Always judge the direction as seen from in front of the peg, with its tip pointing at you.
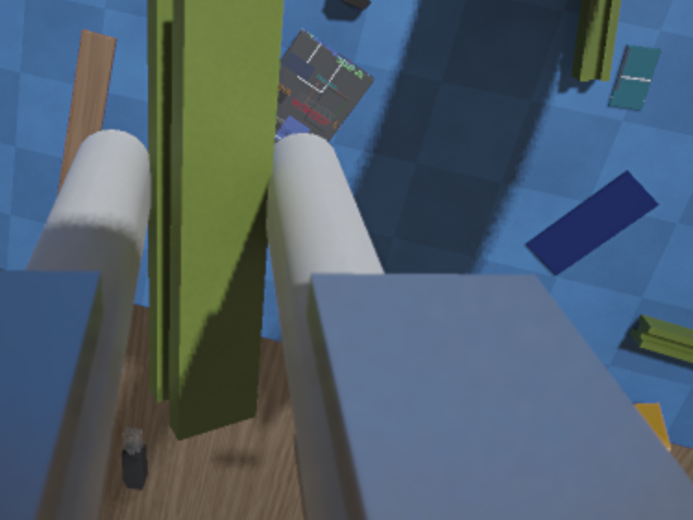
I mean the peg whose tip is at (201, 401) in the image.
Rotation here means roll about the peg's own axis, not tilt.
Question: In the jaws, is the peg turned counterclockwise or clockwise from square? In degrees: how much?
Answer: Clockwise, 24°
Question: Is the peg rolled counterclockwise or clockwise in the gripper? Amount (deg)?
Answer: Clockwise, 24°
